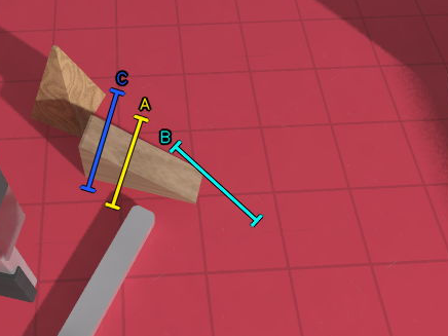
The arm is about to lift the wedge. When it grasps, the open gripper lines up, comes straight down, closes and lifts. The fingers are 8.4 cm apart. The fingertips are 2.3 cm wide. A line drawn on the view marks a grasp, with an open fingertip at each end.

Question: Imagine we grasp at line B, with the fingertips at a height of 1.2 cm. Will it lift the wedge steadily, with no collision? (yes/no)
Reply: no
